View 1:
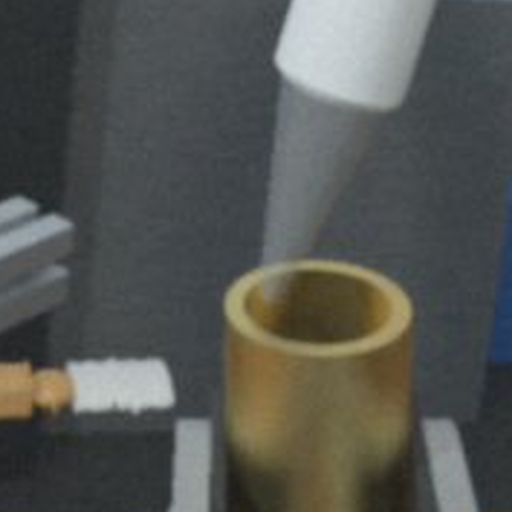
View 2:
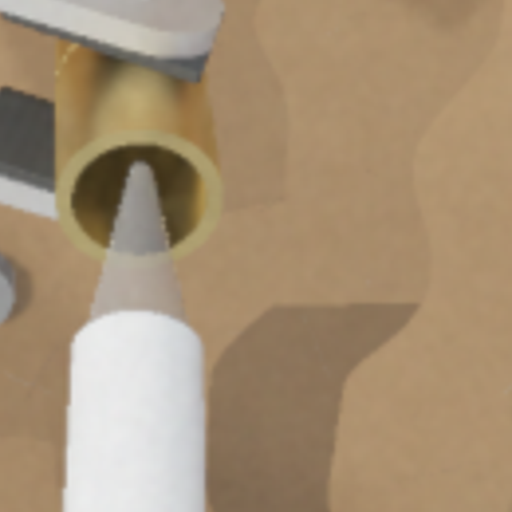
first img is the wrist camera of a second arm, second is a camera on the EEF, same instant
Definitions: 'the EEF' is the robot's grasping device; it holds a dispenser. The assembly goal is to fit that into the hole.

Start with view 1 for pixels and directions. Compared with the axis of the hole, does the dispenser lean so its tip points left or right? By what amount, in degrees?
Left, 17°
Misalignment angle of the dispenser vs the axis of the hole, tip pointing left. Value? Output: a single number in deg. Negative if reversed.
+17
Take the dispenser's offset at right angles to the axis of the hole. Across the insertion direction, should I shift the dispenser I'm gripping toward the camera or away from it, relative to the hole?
I should shift it away from the camera.
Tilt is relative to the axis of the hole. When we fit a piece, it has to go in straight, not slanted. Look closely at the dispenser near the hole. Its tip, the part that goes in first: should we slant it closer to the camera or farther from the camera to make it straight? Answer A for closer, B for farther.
B
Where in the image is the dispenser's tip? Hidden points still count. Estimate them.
(269, 297)
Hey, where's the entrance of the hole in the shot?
(317, 305)
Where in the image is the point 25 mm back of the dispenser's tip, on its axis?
(351, 39)
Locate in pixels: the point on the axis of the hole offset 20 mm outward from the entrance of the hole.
(319, 94)
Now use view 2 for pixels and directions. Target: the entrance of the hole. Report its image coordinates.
(139, 200)
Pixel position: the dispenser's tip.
(141, 169)
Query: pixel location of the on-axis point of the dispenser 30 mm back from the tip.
(136, 434)
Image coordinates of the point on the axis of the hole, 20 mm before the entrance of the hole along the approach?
(147, 325)
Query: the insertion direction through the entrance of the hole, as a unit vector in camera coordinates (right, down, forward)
[0.01, -0.51, 0.86]
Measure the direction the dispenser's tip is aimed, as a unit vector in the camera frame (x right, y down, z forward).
[0.05, -0.73, 0.68]
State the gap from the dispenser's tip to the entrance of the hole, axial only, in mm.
1.3 mm
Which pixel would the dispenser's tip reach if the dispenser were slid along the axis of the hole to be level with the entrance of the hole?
(140, 162)
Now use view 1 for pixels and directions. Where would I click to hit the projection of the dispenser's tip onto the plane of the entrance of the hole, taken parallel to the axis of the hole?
(269, 310)
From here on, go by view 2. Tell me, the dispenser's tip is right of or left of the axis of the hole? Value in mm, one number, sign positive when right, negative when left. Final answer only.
+0.4
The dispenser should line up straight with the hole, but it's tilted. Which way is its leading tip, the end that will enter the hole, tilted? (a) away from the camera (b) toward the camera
b
